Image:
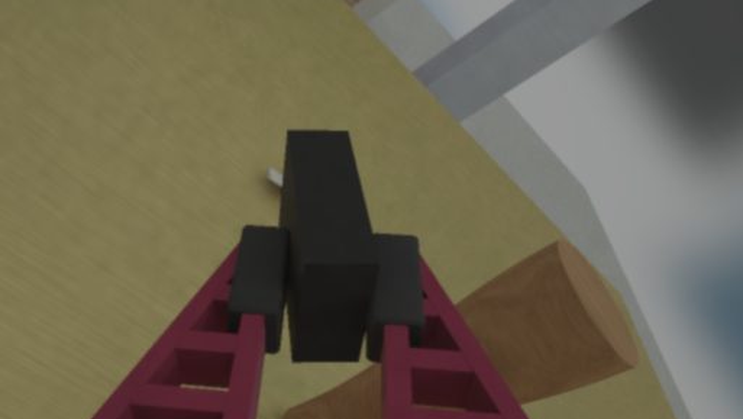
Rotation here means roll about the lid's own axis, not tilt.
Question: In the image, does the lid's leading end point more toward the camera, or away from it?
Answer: away
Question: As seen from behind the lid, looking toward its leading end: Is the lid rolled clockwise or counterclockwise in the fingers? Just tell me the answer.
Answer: clockwise
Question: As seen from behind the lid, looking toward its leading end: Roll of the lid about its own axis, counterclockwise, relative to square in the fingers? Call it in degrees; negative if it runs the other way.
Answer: -4
